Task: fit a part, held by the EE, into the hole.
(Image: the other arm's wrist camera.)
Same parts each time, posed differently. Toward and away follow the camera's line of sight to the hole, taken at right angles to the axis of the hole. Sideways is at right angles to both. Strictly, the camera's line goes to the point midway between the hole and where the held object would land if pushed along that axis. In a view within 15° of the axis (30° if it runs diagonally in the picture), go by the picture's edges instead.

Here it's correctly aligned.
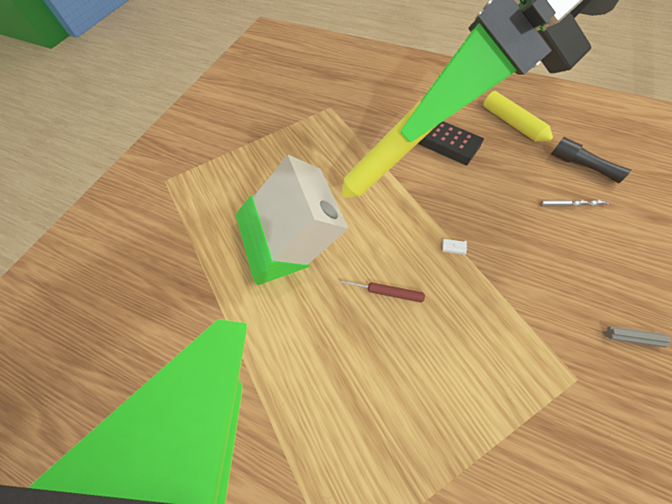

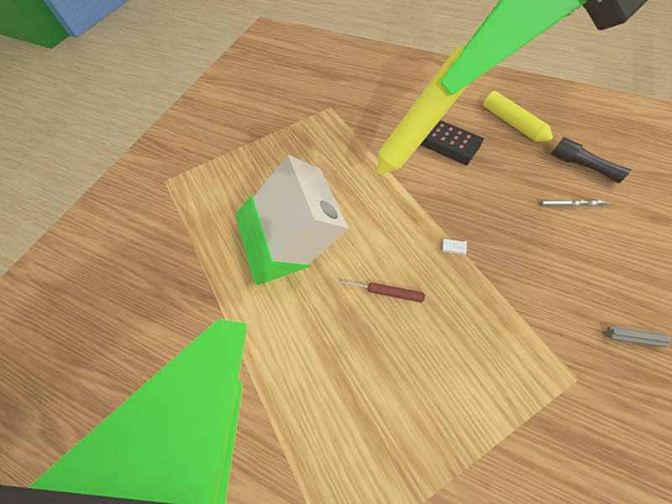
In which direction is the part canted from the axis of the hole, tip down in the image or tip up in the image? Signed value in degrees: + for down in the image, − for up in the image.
9
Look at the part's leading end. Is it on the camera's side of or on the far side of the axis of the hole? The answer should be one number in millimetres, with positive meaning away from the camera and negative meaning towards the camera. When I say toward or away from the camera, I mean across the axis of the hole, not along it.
-8.0
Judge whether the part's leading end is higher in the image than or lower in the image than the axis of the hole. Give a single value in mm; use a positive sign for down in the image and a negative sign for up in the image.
7.0
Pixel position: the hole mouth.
(329, 209)

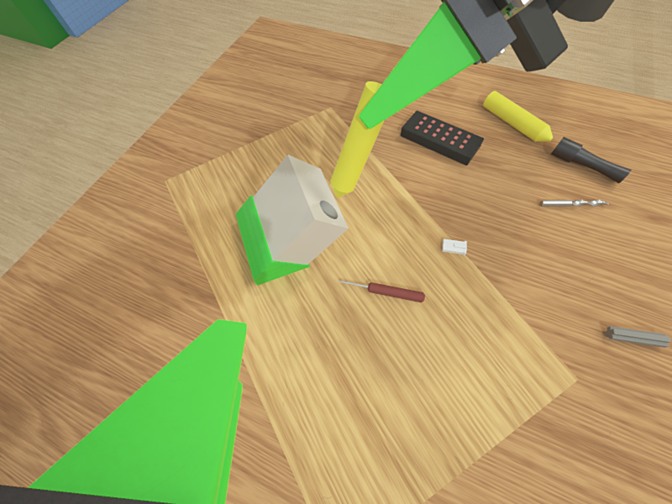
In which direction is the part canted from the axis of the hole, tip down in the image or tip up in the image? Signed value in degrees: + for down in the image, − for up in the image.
19
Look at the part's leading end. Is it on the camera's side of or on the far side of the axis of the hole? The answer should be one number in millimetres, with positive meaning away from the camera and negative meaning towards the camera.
-0.3
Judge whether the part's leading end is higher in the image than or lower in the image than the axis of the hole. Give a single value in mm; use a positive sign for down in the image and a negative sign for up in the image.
-3.6
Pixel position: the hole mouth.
(329, 209)

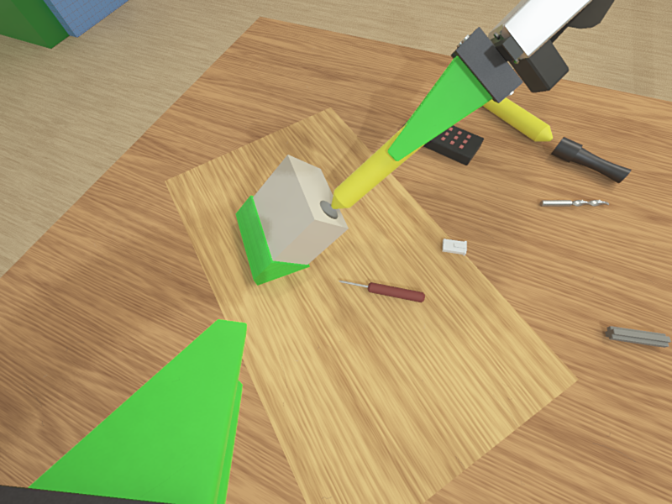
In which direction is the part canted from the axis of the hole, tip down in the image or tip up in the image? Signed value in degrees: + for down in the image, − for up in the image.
-2
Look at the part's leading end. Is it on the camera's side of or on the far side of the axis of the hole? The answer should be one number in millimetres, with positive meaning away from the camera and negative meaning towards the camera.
5.0
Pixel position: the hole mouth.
(329, 209)

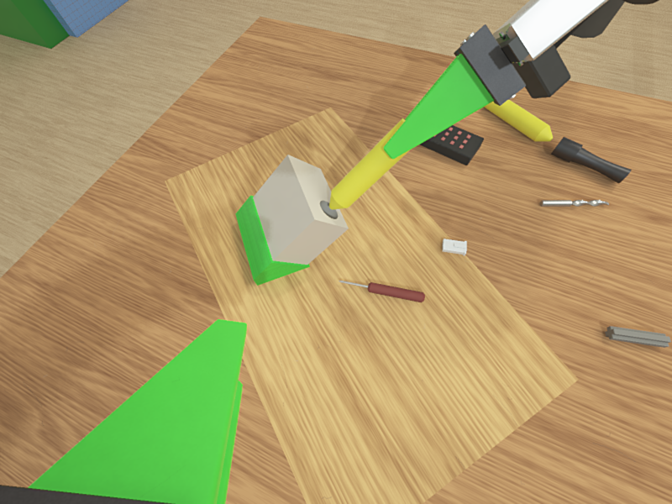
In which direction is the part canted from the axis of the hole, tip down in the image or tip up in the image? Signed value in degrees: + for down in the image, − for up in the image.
0
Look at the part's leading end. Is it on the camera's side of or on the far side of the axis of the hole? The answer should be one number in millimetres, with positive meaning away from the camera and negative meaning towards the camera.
0.1
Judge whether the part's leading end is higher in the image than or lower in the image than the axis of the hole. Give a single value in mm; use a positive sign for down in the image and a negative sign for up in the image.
-0.1
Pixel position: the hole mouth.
(329, 209)

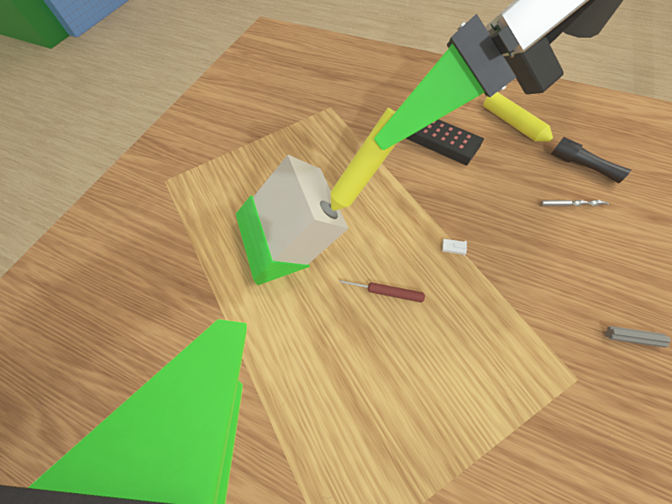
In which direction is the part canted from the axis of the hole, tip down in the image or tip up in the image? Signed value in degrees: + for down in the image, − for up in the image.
10
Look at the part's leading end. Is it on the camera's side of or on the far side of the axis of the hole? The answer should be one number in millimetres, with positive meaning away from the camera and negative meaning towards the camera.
0.2
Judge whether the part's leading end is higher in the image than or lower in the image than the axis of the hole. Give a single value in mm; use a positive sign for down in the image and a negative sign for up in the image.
2.2
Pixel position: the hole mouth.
(329, 209)

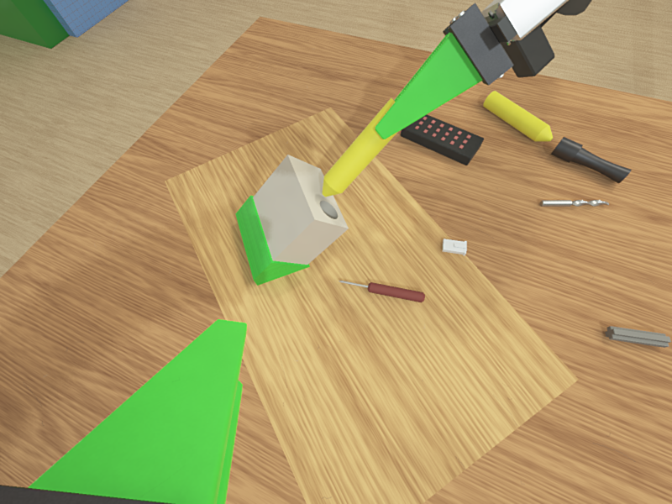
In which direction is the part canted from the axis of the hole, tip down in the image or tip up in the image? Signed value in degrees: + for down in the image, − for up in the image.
3
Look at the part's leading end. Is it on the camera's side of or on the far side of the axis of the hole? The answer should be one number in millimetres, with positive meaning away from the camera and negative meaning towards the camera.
-0.2
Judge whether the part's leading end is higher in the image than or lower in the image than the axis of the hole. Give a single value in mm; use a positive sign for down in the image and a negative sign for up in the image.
-12.7
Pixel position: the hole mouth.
(329, 209)

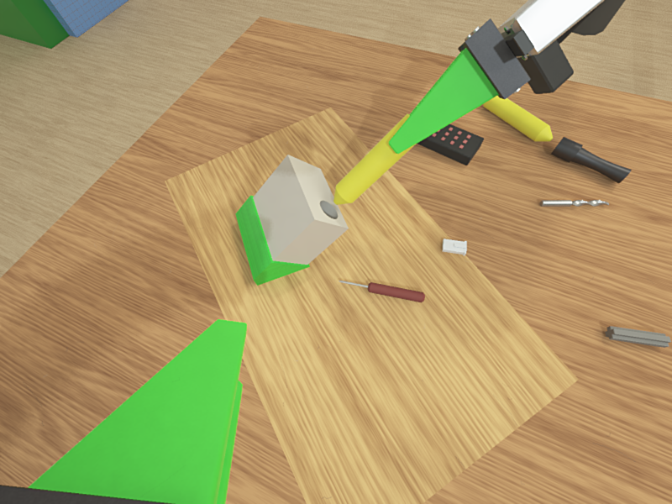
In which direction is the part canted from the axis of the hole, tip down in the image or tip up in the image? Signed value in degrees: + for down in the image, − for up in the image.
0
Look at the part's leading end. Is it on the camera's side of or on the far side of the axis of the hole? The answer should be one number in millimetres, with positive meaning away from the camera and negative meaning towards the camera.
5.3
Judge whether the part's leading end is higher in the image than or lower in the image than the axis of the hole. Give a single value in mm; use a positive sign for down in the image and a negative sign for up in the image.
-0.5
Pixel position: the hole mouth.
(329, 209)
